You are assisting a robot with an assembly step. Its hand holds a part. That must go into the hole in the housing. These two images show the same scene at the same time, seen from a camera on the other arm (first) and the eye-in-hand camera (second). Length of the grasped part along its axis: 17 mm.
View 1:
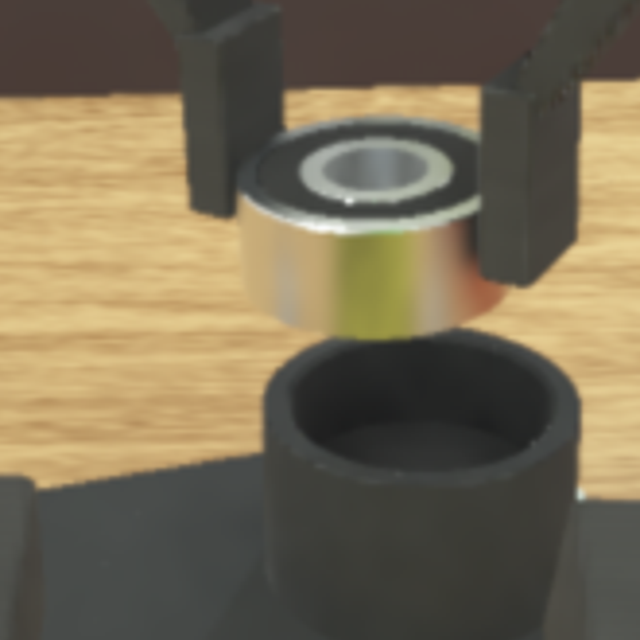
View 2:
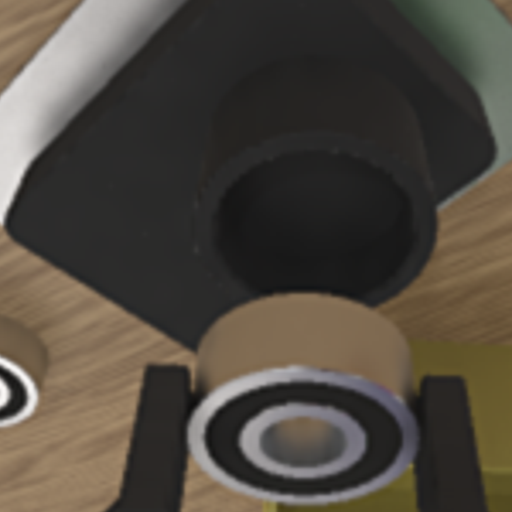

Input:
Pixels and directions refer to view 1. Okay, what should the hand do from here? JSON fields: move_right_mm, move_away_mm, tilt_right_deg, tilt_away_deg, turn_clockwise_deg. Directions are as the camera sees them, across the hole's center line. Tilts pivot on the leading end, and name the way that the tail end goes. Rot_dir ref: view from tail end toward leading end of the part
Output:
{"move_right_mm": 6.7, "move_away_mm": 8.6, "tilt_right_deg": 1, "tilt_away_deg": 1, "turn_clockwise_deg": 0}

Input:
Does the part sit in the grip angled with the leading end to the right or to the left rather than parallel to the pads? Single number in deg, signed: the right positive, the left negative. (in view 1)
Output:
0
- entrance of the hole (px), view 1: (421, 397)
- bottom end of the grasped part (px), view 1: (378, 271)
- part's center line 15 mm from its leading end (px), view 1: (375, 178)
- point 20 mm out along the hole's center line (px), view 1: (422, 284)
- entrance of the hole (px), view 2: (315, 236)
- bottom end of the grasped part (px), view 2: (304, 368)
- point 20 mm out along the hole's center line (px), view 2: (316, 305)
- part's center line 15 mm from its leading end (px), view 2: (303, 436)
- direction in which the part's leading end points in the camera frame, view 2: [0.01, -0.67, 0.75]
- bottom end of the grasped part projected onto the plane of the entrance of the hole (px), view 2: (303, 274)
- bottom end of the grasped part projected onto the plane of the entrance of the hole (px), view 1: (377, 425)
